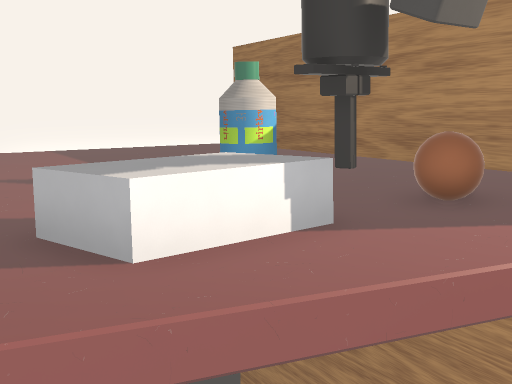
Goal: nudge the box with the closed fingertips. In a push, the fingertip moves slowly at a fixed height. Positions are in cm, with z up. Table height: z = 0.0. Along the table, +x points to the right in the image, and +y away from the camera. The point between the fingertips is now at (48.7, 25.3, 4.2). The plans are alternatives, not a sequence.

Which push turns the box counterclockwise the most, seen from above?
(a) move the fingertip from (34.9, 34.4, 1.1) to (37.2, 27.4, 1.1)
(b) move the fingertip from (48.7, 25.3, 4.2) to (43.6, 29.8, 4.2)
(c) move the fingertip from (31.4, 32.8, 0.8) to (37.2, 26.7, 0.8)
(b)

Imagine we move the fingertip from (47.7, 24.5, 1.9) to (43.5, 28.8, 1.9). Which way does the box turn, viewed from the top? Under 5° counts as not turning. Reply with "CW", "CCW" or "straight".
CCW

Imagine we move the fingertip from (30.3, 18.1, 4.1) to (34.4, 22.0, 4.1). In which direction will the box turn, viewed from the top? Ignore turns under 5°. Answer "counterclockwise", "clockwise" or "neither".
neither

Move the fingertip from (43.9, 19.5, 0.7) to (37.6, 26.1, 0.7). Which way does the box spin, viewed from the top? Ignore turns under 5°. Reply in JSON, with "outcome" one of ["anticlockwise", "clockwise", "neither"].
{"outcome": "neither"}

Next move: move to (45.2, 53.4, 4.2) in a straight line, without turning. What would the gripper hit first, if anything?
The box

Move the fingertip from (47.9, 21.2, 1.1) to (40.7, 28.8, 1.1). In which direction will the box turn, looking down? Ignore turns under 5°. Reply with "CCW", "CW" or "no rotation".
CCW

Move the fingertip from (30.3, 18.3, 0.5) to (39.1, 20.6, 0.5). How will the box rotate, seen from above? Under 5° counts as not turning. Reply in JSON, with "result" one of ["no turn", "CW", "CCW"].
{"result": "CCW"}

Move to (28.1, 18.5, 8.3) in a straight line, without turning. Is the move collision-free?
Yes

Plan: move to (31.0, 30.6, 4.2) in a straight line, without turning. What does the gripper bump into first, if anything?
The box

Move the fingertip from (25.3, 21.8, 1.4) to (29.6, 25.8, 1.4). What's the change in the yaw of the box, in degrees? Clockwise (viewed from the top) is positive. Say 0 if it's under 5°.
7

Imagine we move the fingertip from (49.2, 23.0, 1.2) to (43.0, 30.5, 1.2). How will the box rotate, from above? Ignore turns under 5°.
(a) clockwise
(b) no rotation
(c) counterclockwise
c

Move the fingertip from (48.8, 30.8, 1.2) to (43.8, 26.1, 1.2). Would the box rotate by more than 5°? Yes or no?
Yes
